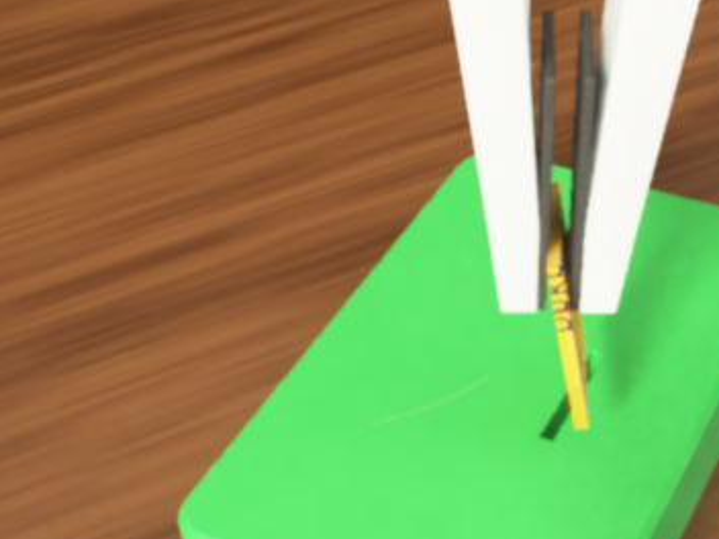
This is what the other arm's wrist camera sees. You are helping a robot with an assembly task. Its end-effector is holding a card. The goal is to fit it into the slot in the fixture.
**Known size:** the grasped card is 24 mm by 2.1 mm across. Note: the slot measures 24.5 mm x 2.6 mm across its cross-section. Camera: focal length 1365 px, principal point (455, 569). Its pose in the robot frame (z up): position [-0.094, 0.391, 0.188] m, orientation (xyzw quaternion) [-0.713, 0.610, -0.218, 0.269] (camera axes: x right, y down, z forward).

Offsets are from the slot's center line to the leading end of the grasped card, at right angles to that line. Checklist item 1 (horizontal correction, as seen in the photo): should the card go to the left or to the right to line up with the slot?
Left
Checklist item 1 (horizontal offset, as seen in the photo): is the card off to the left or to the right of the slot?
Right
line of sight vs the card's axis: 51.6 deg
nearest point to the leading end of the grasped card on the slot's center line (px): (574, 365)
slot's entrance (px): (572, 394)
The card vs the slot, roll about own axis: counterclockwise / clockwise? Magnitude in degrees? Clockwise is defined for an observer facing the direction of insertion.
counterclockwise, 23.3 deg
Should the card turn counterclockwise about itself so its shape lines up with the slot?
no
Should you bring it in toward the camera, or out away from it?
Out away from it
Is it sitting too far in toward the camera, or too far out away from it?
Too far in toward the camera
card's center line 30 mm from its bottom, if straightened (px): (590, 236)
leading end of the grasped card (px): (580, 383)
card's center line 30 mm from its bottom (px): (555, 233)
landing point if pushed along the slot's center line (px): (578, 412)
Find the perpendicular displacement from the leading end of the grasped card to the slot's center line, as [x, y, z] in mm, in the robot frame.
[4.4, 1.5, 0.0]
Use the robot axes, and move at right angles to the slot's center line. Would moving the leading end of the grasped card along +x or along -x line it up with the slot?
+x
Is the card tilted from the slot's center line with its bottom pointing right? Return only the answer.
yes
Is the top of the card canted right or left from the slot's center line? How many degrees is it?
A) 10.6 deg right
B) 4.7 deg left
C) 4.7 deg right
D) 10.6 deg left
D
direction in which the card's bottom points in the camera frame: [0.20, 0.68, 0.71]
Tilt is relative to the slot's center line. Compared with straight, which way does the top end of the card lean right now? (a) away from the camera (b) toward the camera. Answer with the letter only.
a
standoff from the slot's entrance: 6.8 mm
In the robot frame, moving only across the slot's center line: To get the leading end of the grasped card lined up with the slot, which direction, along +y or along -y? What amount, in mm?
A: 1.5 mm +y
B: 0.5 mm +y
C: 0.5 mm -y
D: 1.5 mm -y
A
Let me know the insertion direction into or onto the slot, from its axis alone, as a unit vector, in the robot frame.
[0.00, 0.00, -1.00]
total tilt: 10.8 deg
